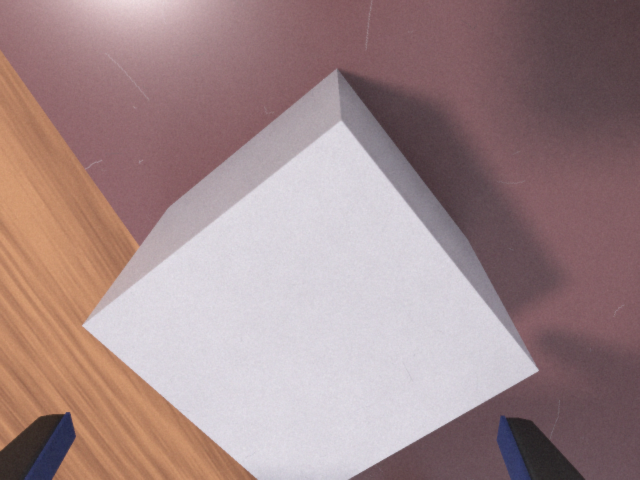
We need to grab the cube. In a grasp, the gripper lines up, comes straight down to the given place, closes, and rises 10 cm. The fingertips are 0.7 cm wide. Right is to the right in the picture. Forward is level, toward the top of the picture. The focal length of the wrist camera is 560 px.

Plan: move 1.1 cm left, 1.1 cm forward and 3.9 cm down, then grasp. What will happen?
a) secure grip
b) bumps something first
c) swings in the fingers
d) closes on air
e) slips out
b
